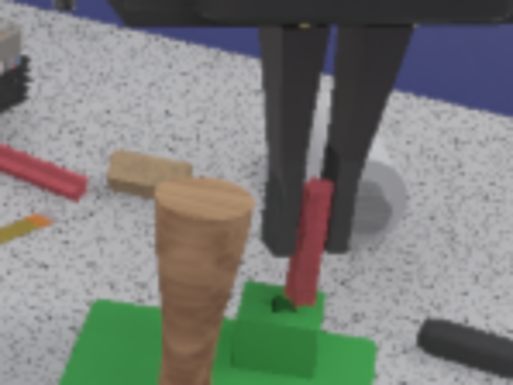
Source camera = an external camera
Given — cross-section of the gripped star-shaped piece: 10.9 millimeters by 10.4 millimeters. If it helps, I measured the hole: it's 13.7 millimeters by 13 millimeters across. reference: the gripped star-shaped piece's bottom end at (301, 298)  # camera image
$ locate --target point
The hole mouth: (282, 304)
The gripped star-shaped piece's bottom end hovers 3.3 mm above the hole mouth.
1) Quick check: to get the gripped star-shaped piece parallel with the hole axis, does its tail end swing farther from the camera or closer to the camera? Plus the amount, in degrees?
11.4° farther
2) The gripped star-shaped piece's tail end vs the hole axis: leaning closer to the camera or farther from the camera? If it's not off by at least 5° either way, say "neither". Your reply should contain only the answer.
Closer
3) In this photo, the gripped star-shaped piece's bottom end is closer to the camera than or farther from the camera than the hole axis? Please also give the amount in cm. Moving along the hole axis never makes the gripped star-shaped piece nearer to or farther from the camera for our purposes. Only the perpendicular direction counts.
Hard to tell from this view: probably between 0.8 cm closer and 0.2 cm farther. A closer look or another angle would help.
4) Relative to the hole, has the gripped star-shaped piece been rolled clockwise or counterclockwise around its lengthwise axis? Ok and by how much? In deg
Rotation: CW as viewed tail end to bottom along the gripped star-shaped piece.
Unclear from this view: somewhere between 40.0° clockwise and 7.0° counterclockwise. A closer look or another angle would help.
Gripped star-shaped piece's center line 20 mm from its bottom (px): (308, 249)
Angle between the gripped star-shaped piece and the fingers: 11.4°
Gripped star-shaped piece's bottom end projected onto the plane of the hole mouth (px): (300, 307)
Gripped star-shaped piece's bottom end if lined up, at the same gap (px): (283, 295)
